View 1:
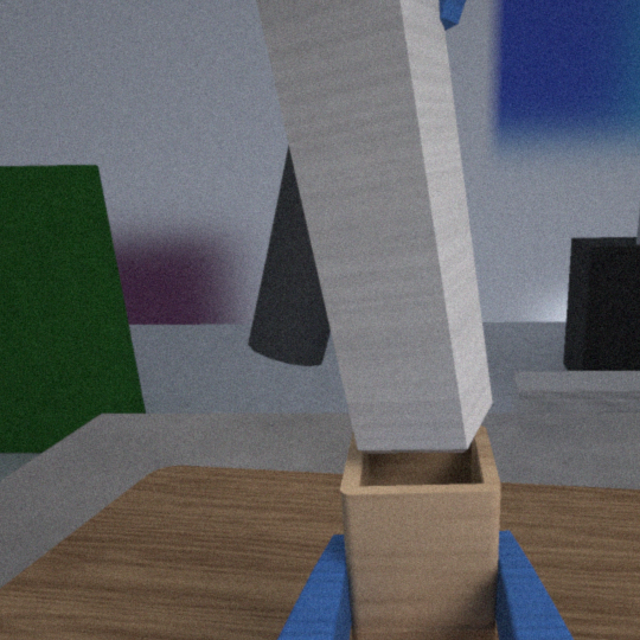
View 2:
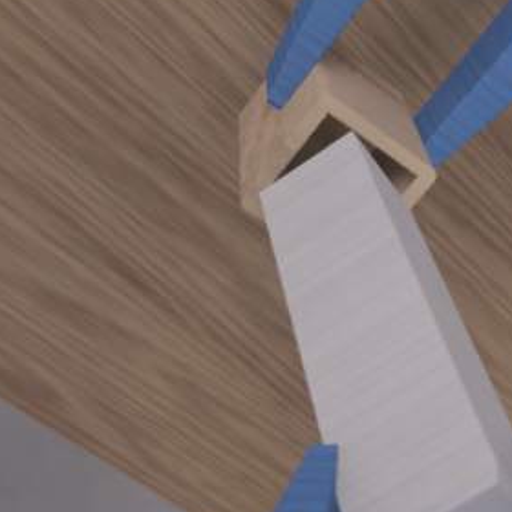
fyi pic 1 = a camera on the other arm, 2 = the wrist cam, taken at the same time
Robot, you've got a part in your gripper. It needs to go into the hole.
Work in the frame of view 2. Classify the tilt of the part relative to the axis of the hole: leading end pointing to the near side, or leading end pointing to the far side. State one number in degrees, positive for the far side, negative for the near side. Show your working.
If it were straight, the part would be seen about 26° from end-on
It's seen about 34° from end-on
Its rear end leans 34 - 26 = 8° to the far side, so its leading end points to the near side
=> -8
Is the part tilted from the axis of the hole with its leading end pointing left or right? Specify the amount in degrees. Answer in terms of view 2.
4° left
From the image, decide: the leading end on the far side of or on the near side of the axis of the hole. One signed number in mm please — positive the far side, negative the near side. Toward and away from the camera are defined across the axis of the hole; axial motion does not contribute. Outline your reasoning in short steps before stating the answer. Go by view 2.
View 2: leading end at (334, 196), hole at (339, 189)
View 1: leading end at (429, 431), hole at (420, 456)
Let g be the gap along the axis, d the offset away from view 2's camera, and s the offset to the right in view 2
s ≈ -1.2 mm
In view 2 it looks 1.1 mm out along the axis: 0.44 g + 0.9 d + 0.01 s = 1.1
In view 1 it looks 4.7 mm out along the axis: 0.89 g + 0.3 d - 0.34 s = 4.7
Solving: g = 5.3 mm, d = -1.3 mm
=> -1.3
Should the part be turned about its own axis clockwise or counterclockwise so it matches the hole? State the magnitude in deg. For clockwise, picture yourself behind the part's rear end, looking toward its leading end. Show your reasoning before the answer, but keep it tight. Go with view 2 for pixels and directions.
Across its leading end, its midline runs from (295, 222) to (374, 169)
Matched to the hole, that would run from (305, 230) to (364, 160)
So it's rolled about 19° clockwise
=> 19° counterclockwise
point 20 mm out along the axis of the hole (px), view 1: (418, 357)
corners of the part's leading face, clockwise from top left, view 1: (400, 413), (486, 411), (463, 452), (367, 453)
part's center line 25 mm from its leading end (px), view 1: (406, 301)
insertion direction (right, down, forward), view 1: [0.01, 0.91, 0.41]
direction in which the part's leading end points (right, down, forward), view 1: [0.16, 0.91, 0.38]
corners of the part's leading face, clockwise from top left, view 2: (267, 190), (348, 135), (398, 201), (321, 252)
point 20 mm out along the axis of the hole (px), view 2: (350, 238)
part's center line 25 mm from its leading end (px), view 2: (363, 274)
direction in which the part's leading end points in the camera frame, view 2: [-0.26, -0.62, 0.74]
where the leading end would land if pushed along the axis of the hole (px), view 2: (331, 184)
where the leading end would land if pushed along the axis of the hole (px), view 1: (429, 455)
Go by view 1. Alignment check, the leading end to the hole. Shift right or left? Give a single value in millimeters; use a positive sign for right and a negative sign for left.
-1.8
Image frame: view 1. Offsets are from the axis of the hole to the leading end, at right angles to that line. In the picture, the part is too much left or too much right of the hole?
Too much right
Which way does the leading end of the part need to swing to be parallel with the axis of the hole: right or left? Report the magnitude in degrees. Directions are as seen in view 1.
8° left
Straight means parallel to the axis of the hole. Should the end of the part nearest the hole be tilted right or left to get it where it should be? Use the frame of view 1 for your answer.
left
